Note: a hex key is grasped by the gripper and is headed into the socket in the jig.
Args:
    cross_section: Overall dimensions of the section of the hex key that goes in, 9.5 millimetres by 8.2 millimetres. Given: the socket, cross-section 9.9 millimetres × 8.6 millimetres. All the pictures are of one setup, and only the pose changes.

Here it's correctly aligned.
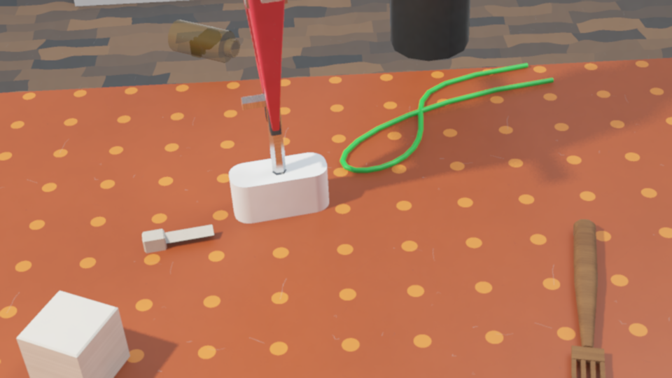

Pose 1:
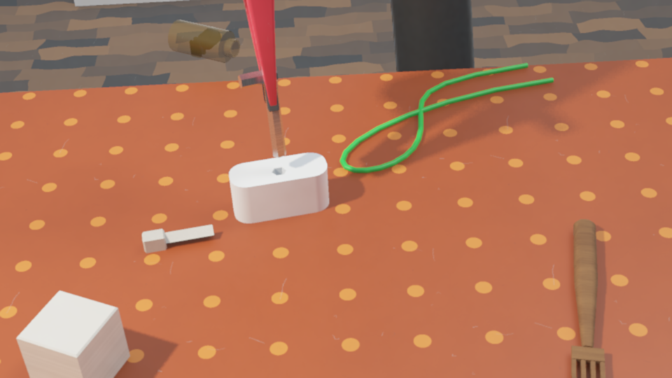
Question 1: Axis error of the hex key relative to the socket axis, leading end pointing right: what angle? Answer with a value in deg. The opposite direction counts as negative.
2

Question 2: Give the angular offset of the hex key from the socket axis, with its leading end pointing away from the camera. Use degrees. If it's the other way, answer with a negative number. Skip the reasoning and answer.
-13

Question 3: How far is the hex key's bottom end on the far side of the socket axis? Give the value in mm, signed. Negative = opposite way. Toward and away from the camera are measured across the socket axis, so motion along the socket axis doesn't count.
1.6
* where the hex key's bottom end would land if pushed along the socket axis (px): (281,169)

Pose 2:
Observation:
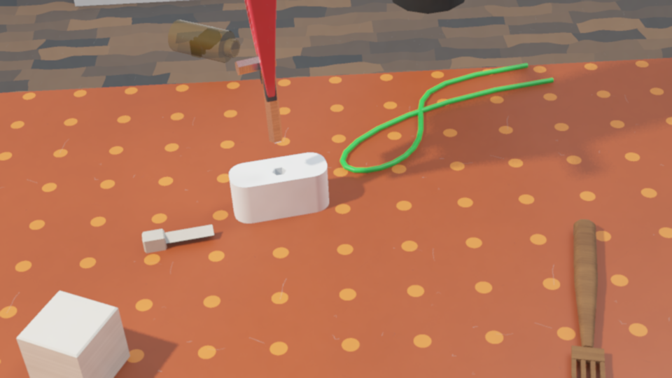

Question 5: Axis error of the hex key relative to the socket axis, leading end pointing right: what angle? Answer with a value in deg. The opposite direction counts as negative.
1

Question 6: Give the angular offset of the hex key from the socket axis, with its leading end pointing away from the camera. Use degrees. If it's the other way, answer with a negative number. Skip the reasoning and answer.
-7

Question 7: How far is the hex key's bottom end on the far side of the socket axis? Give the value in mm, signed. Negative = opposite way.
-1.6
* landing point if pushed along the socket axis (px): (279,172)

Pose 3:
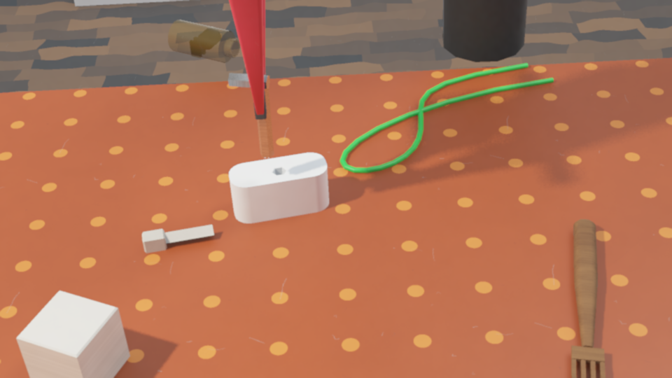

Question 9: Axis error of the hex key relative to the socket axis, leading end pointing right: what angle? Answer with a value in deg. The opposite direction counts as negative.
-1

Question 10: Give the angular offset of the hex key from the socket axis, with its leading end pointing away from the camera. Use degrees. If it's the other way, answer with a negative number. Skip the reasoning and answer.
0

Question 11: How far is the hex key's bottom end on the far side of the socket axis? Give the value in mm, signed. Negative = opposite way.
-7.9
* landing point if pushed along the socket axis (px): (269,178)

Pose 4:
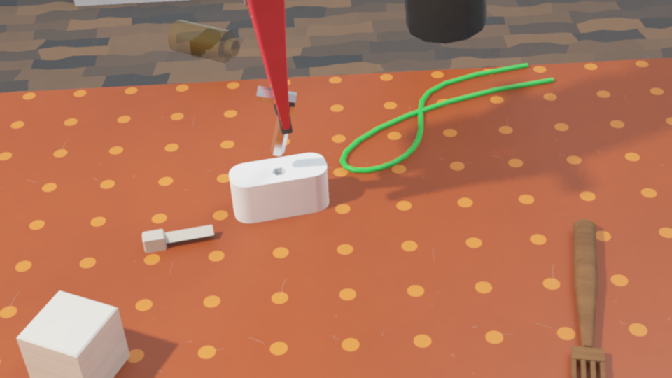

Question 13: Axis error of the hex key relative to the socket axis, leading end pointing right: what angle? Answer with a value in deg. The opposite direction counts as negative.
-10

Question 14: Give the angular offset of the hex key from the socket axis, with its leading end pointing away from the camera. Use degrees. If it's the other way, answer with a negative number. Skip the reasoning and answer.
19

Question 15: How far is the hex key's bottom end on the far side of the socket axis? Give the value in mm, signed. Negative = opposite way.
1.9
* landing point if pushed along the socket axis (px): (279,169)

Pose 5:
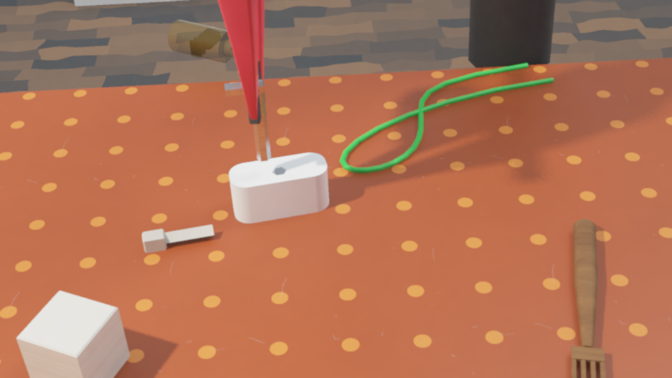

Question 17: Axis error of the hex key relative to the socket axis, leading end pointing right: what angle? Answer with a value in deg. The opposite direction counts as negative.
0

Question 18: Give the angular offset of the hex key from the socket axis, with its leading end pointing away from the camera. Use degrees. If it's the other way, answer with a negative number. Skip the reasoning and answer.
0

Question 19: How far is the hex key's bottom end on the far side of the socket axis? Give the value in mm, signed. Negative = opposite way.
-0.8
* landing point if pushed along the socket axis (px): (265,173)

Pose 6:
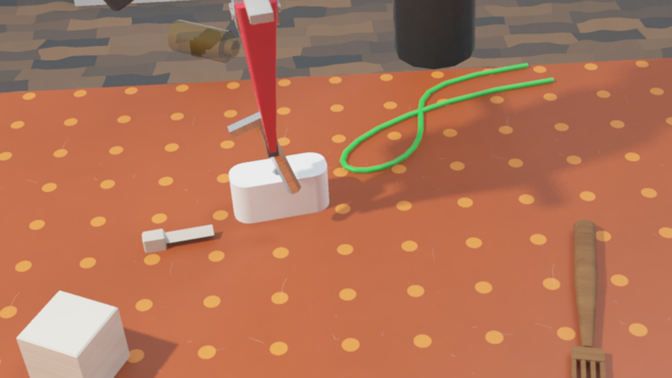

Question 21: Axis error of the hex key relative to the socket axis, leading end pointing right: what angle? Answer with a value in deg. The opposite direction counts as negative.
19

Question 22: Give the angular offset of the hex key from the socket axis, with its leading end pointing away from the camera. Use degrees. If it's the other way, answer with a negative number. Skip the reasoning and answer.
-9

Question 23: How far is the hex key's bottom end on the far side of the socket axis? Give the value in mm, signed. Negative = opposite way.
-27.4
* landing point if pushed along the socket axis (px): (295,194)

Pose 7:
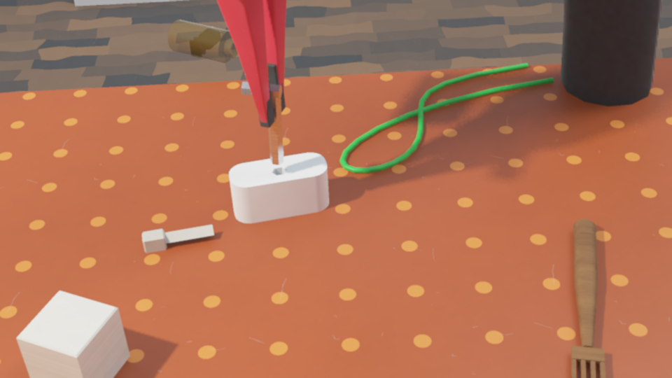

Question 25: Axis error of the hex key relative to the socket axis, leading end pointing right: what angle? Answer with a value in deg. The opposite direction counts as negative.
-2

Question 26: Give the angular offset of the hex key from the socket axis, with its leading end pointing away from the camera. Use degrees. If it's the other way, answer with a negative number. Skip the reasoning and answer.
1

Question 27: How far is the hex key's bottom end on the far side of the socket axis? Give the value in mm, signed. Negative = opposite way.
-2.5
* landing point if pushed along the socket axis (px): (278,173)
